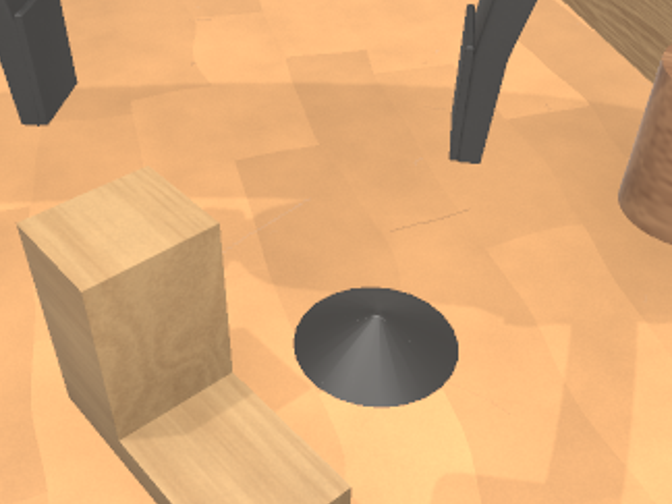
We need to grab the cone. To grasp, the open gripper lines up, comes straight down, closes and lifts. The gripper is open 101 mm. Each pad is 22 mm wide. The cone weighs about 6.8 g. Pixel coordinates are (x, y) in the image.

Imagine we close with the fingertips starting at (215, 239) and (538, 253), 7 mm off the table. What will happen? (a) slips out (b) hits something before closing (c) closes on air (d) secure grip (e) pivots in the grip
c
